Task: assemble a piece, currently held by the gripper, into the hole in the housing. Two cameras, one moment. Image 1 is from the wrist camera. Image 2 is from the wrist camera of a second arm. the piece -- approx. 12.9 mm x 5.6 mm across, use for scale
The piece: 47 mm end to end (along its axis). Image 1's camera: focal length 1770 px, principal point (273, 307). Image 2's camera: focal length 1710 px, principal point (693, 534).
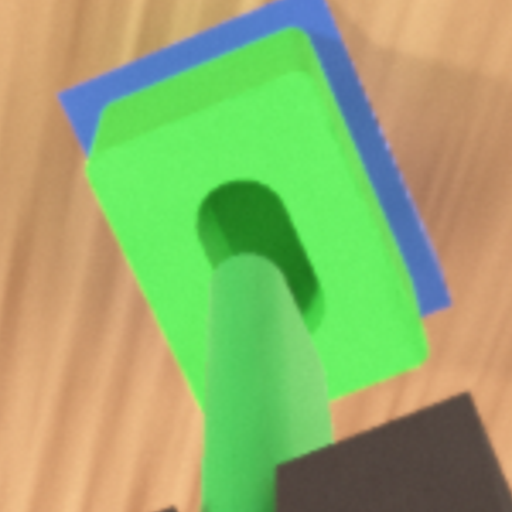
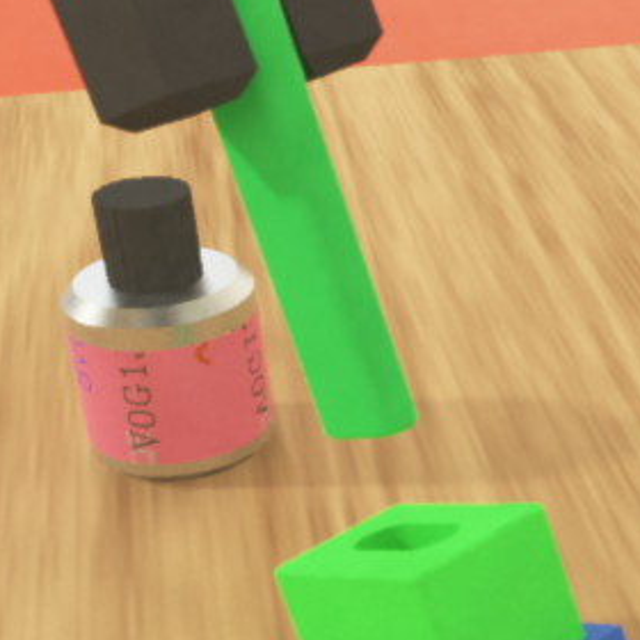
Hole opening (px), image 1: (261, 264)
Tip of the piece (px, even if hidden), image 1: (267, 331)
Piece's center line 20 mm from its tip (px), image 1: (273, 452)
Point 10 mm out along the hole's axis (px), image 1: (262, 311)
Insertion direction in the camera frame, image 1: [-0.01, -0.37, 0.93]
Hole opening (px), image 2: (405, 536)
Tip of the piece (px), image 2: (373, 432)
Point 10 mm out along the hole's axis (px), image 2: (375, 451)
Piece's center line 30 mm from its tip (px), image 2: (277, 154)
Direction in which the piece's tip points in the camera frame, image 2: [0.27, 0.92, 0.30]
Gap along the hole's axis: 12.2 mm
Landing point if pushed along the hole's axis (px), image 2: (410, 536)
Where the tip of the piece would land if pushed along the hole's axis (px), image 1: (265, 272)
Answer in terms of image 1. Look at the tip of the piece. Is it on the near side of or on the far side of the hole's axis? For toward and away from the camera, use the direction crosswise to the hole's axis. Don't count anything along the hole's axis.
Far side
